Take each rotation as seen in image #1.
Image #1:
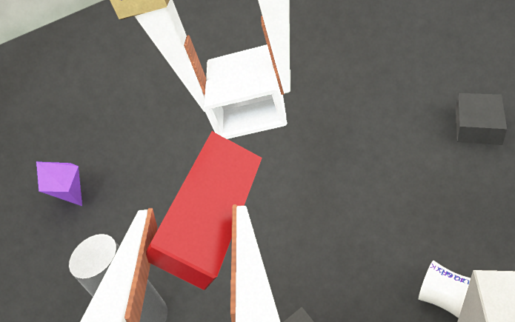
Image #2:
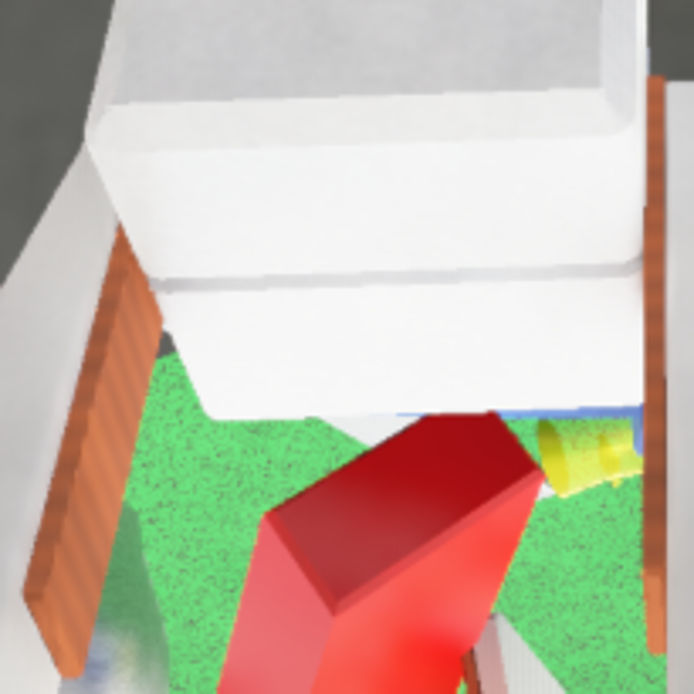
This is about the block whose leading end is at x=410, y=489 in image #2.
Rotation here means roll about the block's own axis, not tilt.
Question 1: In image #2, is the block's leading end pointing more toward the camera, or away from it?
toward

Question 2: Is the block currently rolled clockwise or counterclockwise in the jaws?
clockwise
